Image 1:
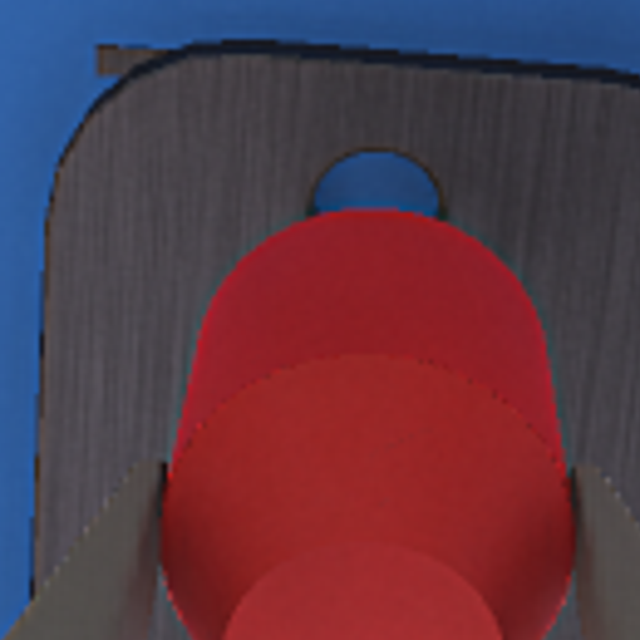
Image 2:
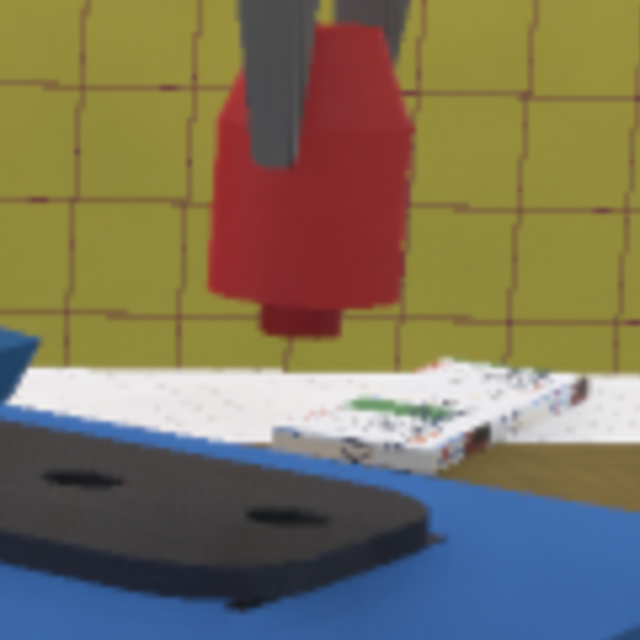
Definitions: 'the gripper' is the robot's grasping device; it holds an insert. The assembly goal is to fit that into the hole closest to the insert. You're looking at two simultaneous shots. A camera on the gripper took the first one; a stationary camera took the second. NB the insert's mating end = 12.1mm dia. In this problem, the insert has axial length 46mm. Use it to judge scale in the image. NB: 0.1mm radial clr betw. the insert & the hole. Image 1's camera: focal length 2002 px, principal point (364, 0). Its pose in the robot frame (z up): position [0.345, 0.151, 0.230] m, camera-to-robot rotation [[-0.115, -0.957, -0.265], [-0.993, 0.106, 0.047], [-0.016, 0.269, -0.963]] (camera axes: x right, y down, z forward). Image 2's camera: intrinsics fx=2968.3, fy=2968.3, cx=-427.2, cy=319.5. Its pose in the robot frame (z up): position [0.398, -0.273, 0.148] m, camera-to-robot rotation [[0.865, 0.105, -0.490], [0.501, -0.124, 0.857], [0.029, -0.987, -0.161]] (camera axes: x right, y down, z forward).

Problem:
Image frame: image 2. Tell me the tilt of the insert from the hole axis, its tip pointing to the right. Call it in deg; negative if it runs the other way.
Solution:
0
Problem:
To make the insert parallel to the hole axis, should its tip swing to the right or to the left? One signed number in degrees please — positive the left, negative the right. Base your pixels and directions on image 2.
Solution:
0
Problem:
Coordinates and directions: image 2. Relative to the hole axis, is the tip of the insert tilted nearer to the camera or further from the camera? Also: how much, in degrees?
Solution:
0 degrees
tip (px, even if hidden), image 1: (372, 340)
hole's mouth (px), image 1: (376, 214)
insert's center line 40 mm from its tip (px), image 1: (364, 613)
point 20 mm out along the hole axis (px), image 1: (373, 300)
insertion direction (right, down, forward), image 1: [0.02, -0.27, 0.96]
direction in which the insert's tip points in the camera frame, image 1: [0.02, -0.27, 0.96]
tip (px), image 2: (299, 333)
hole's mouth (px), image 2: (286, 516)
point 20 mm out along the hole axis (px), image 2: (295, 386)
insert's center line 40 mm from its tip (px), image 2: (318, 65)
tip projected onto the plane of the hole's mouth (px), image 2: (286, 516)
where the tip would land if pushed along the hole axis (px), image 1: (376, 214)
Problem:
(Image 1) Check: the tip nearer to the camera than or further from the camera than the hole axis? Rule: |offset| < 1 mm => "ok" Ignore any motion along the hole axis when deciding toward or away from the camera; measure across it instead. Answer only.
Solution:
ok
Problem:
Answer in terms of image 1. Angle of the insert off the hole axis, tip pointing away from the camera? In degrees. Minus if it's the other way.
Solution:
0
